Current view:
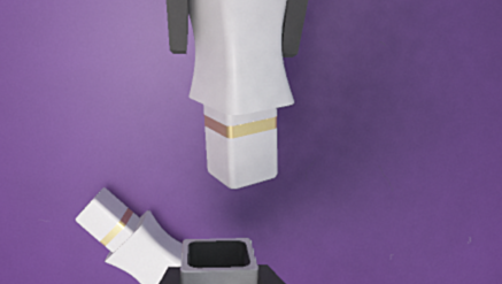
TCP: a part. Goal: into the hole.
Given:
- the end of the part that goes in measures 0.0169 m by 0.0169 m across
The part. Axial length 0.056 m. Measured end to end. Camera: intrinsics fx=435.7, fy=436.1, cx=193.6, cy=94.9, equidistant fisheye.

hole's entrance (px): x=218, y=253
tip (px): x=241, y=174
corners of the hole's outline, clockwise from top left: x=189, y=241, x=244, y=240, x=250, y=266, x=188, y=267
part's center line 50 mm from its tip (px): x=234, y=10
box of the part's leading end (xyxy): [207, 160, 277, 189]
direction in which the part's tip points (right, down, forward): [0.07, 0.97, 0.23]
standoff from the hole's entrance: 27.3 mm
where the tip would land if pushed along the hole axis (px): x=240, y=252
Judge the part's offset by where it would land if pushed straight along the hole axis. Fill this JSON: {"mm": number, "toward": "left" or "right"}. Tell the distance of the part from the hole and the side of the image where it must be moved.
{"mm": 7.3, "toward": "left"}
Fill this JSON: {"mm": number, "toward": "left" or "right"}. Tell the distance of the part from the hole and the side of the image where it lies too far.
{"mm": 7.3, "toward": "right"}
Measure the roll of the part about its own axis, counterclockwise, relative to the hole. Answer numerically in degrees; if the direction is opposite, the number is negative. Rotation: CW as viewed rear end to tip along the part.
+25
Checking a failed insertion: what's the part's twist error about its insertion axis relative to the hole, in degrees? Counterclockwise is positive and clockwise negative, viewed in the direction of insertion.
25°
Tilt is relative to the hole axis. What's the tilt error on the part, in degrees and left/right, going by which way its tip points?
3° right
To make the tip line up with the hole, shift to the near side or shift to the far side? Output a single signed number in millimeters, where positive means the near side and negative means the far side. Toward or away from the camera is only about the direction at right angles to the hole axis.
+0.7
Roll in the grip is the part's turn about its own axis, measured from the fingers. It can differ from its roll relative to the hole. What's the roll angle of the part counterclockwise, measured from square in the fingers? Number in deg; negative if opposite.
+25
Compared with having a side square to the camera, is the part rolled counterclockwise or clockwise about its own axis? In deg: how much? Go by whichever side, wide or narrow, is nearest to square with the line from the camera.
counterclockwise, 30°
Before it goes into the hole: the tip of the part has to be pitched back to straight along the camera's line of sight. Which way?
Toward the lens
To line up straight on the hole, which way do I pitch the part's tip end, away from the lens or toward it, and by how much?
Toward the lens, 7°
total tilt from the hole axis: 8°
